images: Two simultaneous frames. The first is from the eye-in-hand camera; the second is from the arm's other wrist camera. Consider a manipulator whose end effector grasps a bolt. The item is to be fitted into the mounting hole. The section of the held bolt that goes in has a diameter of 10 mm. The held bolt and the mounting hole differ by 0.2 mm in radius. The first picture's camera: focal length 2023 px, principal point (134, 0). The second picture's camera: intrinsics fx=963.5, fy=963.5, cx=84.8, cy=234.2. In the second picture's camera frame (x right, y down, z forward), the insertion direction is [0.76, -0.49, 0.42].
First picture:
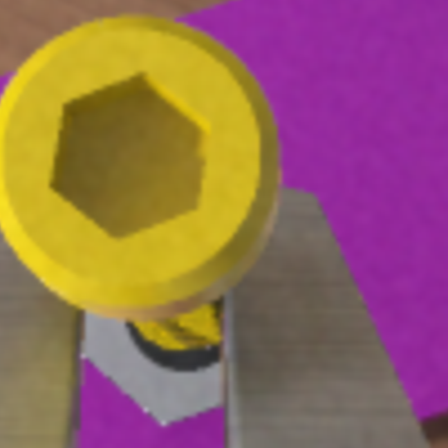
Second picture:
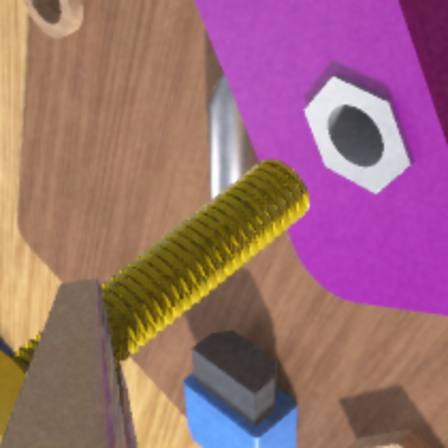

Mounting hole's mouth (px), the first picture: (184, 311)
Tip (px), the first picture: (186, 288)
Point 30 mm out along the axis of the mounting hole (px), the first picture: (191, 263)
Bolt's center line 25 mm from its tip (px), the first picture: (167, 242)
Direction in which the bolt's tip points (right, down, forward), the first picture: [0.08, 0.26, 0.96]
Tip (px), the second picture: (284, 186)
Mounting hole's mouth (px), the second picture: (354, 136)
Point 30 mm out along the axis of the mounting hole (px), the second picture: (212, 235)
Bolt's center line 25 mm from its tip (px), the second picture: (158, 286)
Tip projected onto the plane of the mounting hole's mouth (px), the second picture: (354, 136)
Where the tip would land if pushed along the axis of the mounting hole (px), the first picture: (183, 310)

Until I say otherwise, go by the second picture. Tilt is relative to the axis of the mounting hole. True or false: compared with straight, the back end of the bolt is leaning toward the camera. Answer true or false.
false

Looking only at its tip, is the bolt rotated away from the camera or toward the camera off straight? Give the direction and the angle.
Toward the camera, 3°

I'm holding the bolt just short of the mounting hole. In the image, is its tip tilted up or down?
Up

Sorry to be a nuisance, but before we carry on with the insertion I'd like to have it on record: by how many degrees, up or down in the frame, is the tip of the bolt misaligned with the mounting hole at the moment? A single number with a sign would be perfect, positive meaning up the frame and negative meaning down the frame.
+3°
